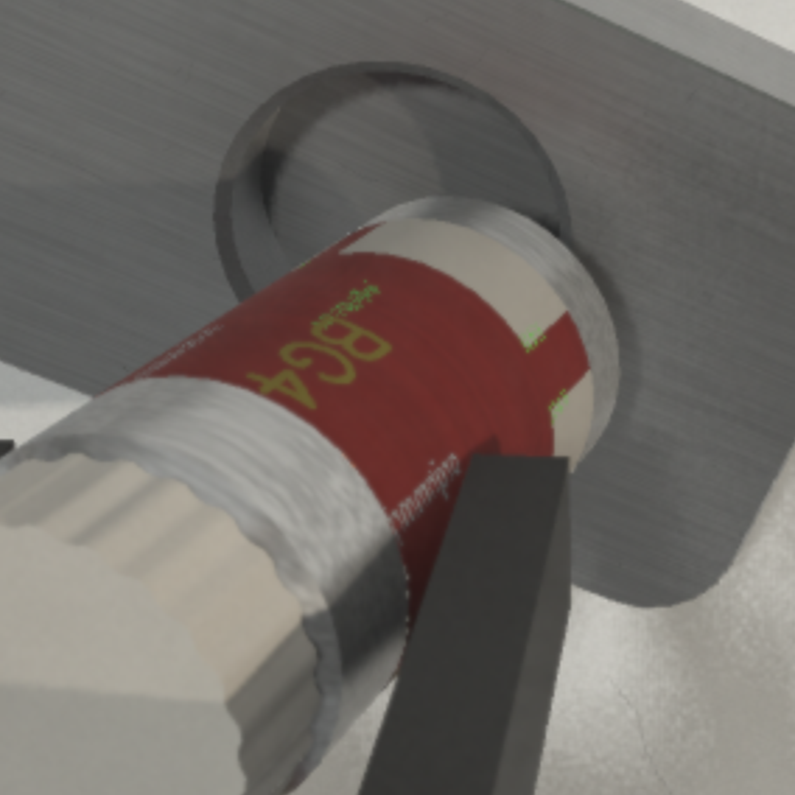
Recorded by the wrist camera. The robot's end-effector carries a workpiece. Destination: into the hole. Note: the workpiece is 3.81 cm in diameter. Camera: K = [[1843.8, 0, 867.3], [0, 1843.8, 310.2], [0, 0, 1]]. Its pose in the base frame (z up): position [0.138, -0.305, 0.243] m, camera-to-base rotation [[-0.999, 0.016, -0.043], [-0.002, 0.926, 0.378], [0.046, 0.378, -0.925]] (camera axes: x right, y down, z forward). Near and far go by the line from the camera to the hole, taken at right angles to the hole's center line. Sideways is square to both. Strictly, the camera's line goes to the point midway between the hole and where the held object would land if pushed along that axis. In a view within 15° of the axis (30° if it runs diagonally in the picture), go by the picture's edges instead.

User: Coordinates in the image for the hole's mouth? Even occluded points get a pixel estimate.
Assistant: (394, 233)

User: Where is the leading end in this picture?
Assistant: (476, 341)

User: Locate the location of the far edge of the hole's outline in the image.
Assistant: (333, 367)

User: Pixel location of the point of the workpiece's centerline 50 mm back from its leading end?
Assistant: (264, 526)

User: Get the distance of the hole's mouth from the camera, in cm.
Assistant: 23.4 cm

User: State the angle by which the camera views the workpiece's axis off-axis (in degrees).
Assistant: 32 degrees

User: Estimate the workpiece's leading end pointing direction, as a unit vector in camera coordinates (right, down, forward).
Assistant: [0.22, -0.34, 0.91]

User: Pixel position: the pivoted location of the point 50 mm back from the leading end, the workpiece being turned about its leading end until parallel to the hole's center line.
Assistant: (398, 545)

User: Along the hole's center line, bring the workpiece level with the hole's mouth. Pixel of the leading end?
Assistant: (485, 318)

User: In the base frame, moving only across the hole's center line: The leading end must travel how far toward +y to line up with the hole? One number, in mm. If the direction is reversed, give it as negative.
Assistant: -11.5

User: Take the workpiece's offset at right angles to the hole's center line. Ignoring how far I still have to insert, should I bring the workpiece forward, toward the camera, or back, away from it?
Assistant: I should bring it forward.

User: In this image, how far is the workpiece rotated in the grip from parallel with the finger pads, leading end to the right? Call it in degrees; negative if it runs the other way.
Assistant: 15

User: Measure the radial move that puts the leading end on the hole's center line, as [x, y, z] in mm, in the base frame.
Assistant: [10.3, -11.5, 0.0]

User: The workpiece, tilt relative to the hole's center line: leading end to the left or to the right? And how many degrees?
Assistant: Right, 14 degrees

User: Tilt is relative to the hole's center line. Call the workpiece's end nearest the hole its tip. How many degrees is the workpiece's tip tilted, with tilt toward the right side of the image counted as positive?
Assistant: 14°

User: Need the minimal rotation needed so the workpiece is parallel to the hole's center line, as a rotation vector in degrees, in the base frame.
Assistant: [-2, -15, 0]

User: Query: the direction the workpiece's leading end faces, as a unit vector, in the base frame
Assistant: [-0.26, 0.03, -0.96]

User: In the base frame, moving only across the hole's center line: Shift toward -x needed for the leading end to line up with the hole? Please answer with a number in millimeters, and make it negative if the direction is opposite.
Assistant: -10.3
